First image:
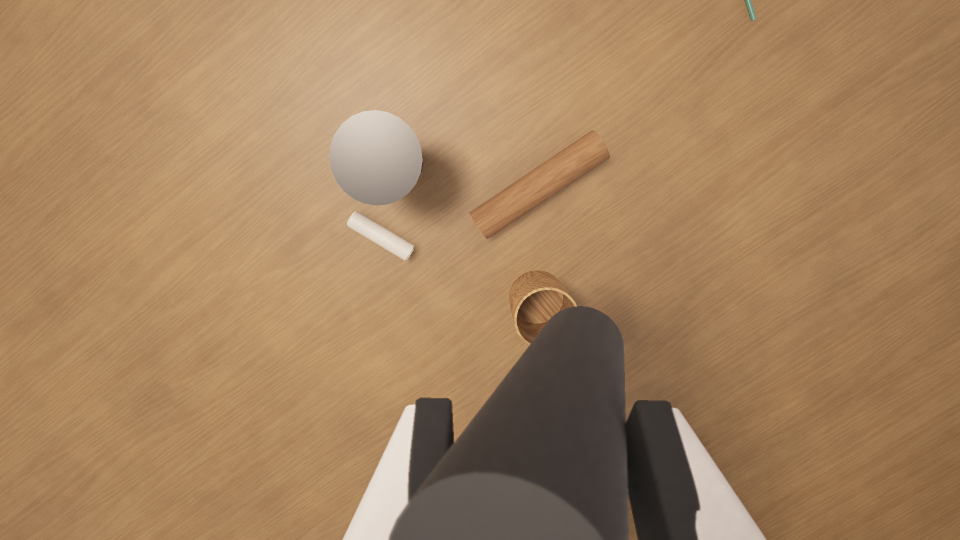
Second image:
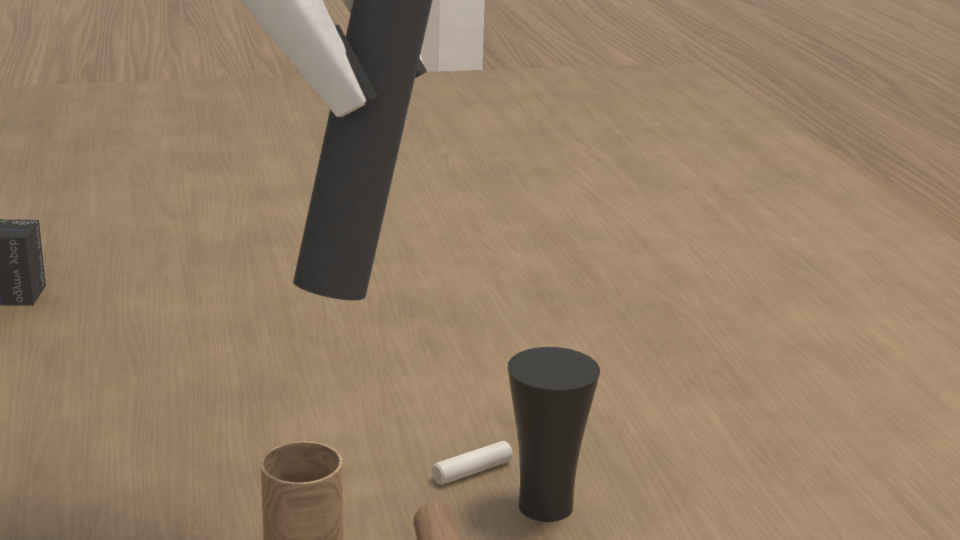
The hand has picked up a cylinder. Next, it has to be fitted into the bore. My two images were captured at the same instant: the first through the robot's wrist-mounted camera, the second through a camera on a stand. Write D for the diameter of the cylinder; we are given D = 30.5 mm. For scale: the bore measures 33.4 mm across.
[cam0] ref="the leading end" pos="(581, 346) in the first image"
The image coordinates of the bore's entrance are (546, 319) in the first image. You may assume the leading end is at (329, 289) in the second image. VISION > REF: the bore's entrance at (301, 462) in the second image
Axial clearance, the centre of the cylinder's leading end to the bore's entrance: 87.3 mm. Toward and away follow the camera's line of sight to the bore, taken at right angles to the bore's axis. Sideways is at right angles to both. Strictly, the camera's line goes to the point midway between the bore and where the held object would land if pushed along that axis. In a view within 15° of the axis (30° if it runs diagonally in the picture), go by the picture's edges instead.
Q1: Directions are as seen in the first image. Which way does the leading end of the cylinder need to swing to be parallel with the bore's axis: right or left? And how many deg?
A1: left, 11.4°
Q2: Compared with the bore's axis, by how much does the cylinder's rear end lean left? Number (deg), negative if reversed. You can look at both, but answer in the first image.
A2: +11.4
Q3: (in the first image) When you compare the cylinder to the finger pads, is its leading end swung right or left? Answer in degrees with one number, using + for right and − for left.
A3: +16.1
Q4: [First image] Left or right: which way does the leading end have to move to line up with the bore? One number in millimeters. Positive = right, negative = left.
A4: -7.7
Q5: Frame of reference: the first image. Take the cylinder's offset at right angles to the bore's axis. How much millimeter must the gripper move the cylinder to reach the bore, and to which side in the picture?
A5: 7.7 mm to the left
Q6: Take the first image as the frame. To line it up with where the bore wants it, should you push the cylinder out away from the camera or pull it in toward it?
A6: Push out
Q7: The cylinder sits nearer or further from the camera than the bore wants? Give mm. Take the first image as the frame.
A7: Nearer, 13.6 mm.
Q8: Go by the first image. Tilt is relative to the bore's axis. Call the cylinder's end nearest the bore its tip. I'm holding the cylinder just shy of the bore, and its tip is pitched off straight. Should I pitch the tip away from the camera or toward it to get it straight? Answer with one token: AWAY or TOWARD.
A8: TOWARD
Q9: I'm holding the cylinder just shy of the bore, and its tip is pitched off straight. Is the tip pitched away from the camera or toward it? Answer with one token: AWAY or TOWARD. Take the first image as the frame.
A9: AWAY
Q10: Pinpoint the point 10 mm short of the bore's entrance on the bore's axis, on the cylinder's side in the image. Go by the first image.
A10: (549, 324)
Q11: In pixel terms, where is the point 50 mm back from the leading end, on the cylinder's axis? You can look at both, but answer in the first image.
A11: (566, 390)
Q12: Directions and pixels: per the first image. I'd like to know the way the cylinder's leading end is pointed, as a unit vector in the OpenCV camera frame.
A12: [0.28, -0.08, 0.96]
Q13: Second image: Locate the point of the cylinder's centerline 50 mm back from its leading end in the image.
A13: (355, 171)
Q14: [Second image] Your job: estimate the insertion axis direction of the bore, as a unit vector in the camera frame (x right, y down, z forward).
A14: [-0.03, 0.92, 0.40]
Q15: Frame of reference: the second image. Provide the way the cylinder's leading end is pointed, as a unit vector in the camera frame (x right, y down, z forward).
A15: [-0.23, 0.96, 0.18]
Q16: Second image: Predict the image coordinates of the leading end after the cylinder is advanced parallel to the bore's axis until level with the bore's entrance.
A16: (332, 470)
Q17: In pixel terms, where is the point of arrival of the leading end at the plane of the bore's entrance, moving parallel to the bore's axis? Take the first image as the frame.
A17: (548, 291)
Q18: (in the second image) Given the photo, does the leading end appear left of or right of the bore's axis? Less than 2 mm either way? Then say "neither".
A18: right
